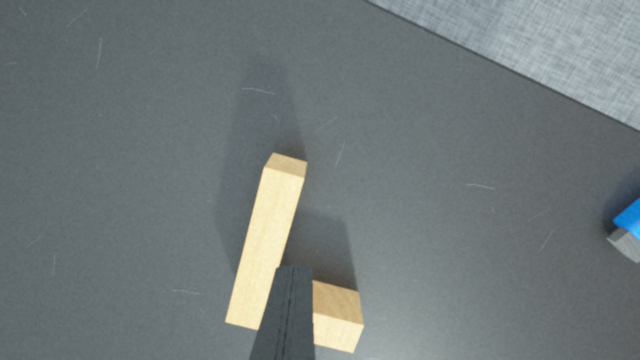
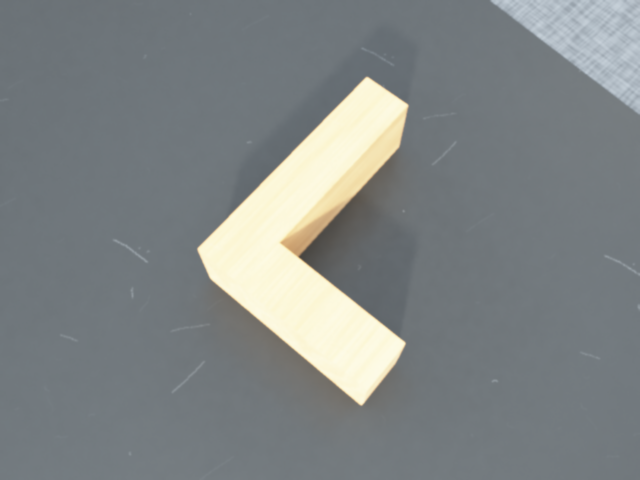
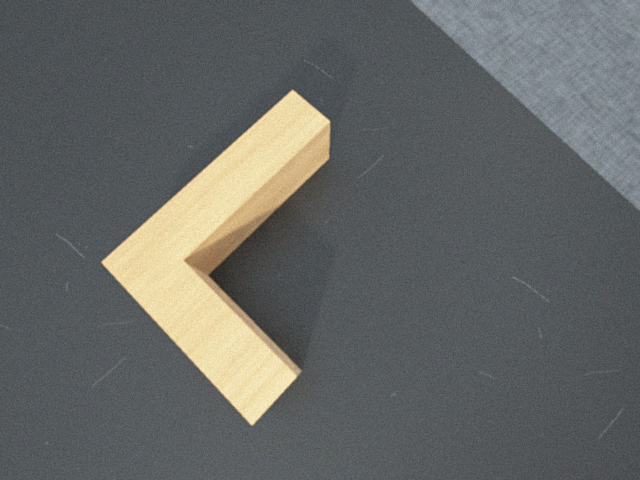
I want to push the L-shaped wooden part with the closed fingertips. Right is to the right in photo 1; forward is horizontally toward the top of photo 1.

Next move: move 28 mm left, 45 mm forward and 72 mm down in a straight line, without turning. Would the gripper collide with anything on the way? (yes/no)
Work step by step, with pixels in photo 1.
Path of the gripper's tip: (294, 271) to (244, 102)
Height above the table: 122 mm to 50 mm
Nothing is in the way.
Answer: no
